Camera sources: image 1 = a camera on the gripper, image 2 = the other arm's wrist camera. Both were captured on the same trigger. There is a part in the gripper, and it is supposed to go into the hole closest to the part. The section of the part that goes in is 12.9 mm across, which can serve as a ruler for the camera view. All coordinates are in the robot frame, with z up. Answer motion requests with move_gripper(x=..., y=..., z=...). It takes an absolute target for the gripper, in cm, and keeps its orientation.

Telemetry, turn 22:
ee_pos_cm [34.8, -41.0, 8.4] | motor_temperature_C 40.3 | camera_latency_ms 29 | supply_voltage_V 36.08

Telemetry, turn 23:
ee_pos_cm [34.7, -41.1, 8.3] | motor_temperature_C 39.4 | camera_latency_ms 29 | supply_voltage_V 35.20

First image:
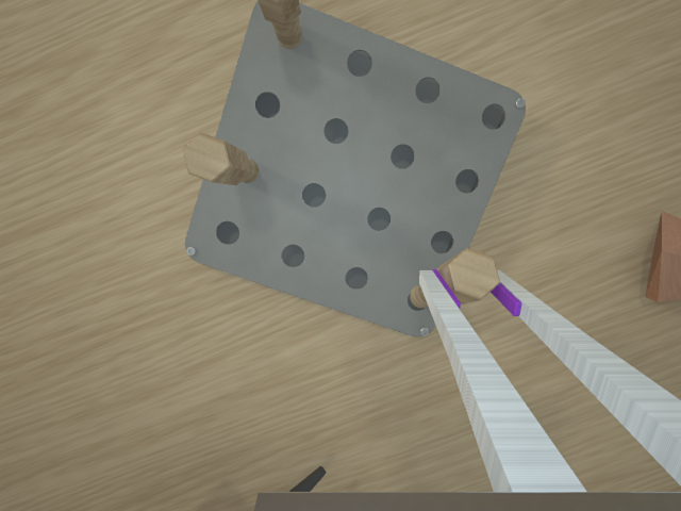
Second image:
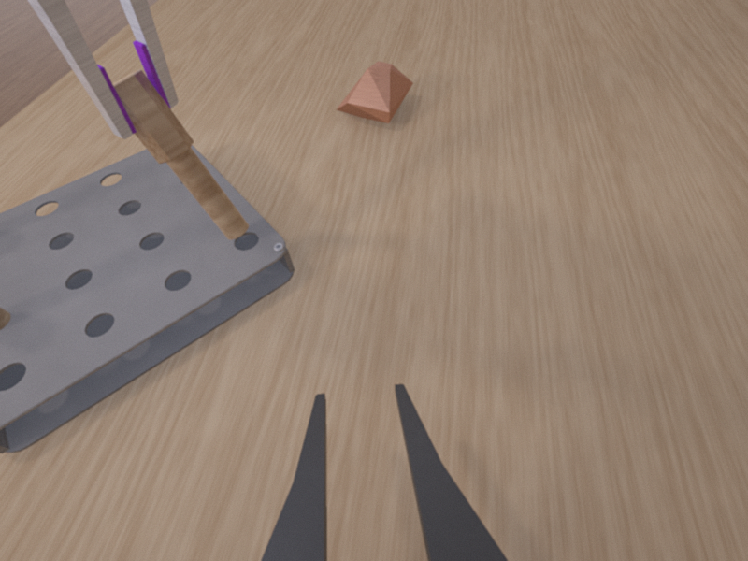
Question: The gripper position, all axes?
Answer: [34.7, -41.1, 8.3]
